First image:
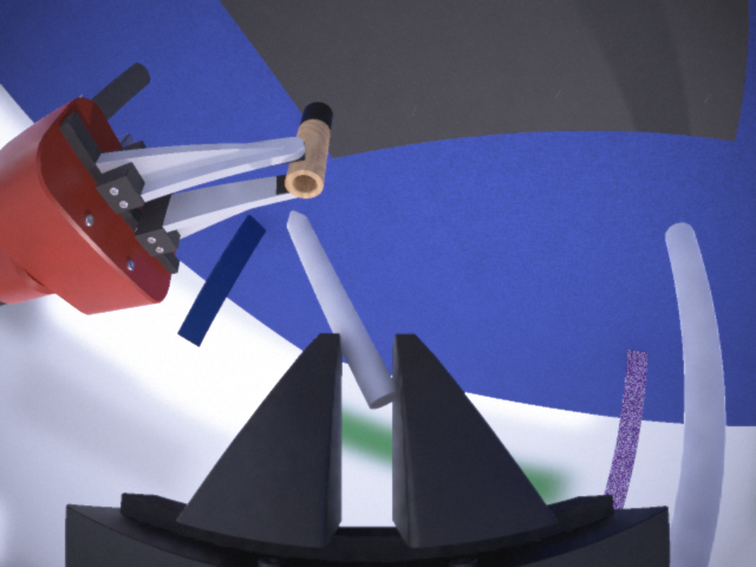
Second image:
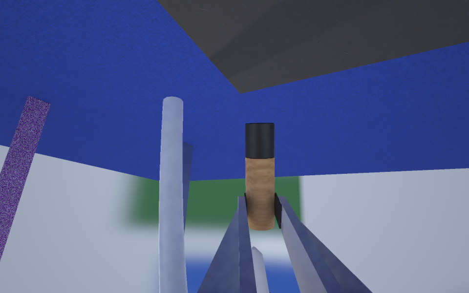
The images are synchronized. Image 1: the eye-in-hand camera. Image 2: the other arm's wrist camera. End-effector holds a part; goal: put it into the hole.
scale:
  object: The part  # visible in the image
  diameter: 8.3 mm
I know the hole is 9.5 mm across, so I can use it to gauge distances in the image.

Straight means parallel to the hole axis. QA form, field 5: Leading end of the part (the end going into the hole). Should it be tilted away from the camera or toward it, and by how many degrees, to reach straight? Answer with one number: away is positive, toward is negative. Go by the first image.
-17°

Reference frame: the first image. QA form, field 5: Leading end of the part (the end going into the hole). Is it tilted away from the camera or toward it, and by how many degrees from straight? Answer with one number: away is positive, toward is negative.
17°

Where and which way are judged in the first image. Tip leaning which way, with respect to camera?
Away from the camera.

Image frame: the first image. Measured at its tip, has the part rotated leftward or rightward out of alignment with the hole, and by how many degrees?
Leftward, 20°

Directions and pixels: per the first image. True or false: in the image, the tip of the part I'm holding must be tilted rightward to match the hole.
True

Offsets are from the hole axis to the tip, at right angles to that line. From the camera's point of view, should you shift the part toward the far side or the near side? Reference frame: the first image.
The near side

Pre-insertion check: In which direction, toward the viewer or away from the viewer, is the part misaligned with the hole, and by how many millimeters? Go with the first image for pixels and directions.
Away from the viewer, 4.9 mm

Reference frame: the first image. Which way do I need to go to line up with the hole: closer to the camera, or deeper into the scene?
Closer to the camera.

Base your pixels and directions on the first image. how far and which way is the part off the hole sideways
2.4 mm left

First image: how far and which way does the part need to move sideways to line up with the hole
2.4 mm right

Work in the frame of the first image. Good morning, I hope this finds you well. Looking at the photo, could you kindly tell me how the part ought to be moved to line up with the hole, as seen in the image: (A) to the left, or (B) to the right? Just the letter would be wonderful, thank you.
B
